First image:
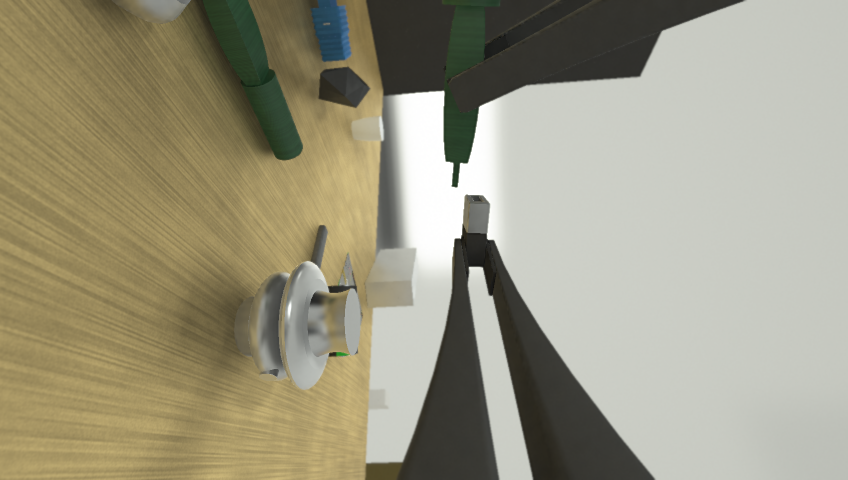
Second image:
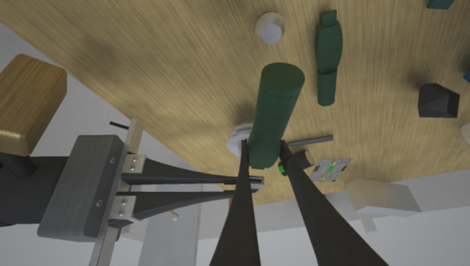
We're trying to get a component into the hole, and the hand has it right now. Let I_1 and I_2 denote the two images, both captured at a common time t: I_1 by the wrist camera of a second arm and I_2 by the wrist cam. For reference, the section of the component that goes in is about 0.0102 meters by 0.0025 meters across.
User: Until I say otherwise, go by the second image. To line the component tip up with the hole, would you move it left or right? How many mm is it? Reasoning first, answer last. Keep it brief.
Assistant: Tip at (257, 167), hole at (255, 180)
Gap along the axis ≈ 5.5 mm
Pushed straight in, it lands at (255, 170)
Its miss has a component of 0.1 px left
Scale that way ≈ 1.17 px/mm
Offset = 0.1 / 1.17 = 0.1 mm
Answer: right, 0.1 mm
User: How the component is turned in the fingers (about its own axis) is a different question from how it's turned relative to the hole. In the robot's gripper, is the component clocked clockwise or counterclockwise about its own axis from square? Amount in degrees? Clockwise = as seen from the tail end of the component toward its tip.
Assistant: clockwise, 7 deg
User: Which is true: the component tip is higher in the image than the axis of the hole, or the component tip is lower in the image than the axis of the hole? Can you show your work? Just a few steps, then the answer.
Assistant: Tip at (257, 167), hole at (255, 180)
Gap along the axis ≈ 5.5 mm
Pushed straight in, it lands at (255, 170)
Its miss has a component of 9.7 px up in the image
Scale that way ≈ 1.18 px/mm
Offset = 9.7 / 1.18 = 8.2 mm
Answer: higher
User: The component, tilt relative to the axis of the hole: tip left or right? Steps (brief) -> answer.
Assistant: Tip at (257, 167)
50 mm back along its center line: (266, 135)
If it were straight, that would be at (287, 137)
The difference has a component of 19.6 px left
At about 1.54 px/mm, that's 19.6 / 1.54 = 12.7 mm
Its tail end leans asin(12.7 / 50) = 15° that way, so its tip points right
Answer: right
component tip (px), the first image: (455, 182)
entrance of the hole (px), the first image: (476, 198)
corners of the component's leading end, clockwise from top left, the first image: (452, 176), (459, 177), (458, 188), (451, 187)
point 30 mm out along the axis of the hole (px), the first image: (484, 111)
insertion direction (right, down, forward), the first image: [-0.04, 0.95, 0.31]
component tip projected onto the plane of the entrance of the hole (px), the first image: (454, 197)
